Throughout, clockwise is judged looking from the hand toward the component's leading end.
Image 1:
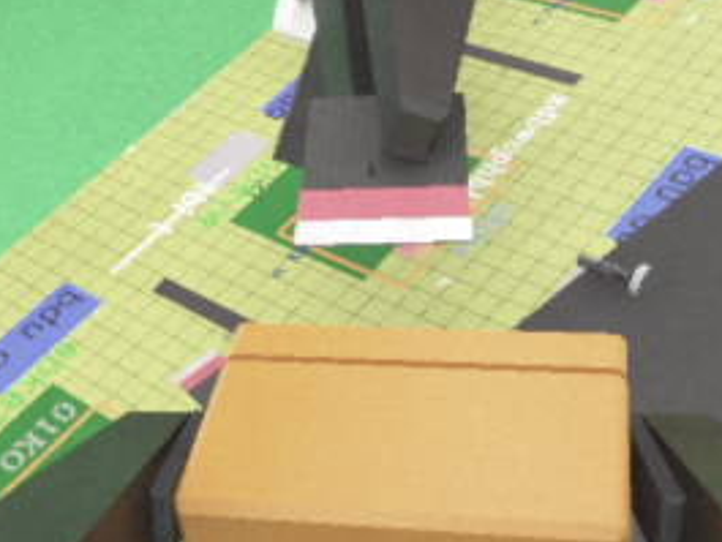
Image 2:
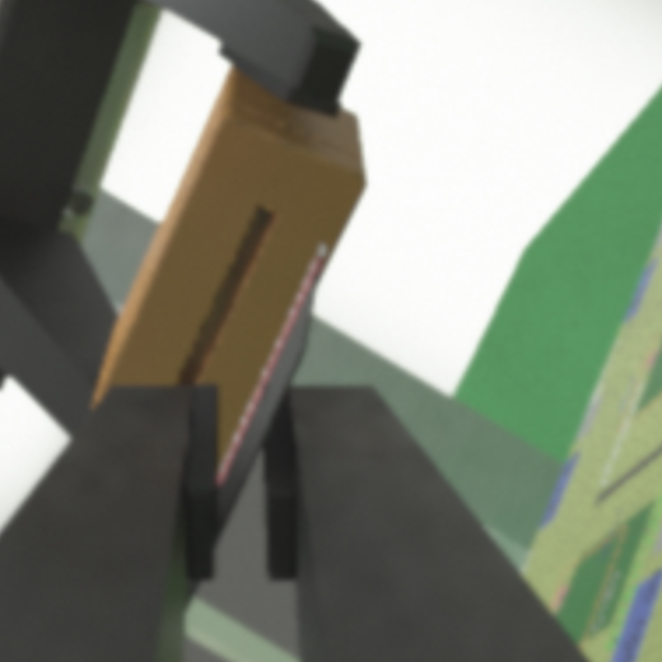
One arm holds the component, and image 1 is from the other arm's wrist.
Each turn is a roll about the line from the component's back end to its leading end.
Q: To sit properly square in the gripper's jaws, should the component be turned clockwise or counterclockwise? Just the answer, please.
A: counterclockwise
